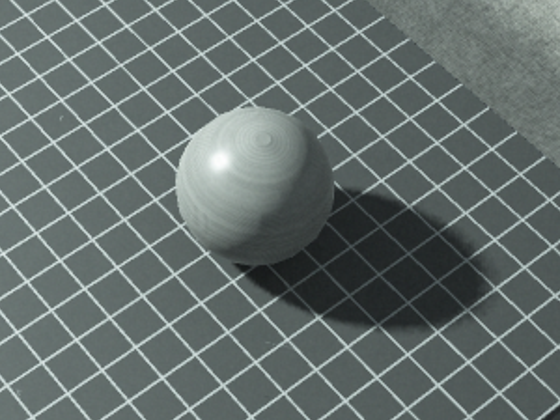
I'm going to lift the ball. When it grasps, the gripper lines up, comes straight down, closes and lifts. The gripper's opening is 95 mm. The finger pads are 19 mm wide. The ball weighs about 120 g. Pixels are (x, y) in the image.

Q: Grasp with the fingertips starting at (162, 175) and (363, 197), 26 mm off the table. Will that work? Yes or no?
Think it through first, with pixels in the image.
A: Way in: clear.
The fingers overlap it by 47 mm from their tips.
Width at the pads: 73 mm
Once gripped, the pads press on it head-on.
Weight: about 120 g
Center of mass: (254, 186), 7 mm horizontally from the middle of where it's gripped
The pads can hold that.
Answer: Yes
